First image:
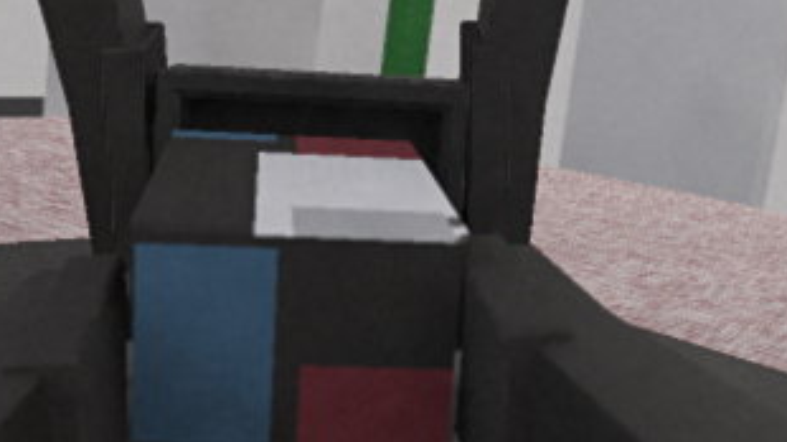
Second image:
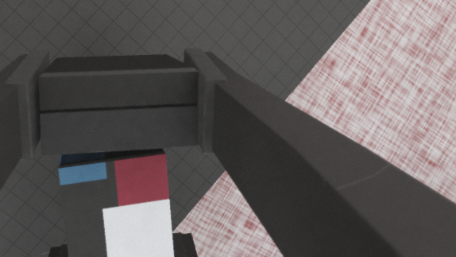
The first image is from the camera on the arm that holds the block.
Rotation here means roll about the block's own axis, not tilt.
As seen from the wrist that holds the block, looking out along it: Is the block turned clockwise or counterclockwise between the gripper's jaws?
clockwise

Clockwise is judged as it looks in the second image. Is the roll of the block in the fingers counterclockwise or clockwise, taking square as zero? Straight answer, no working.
counterclockwise
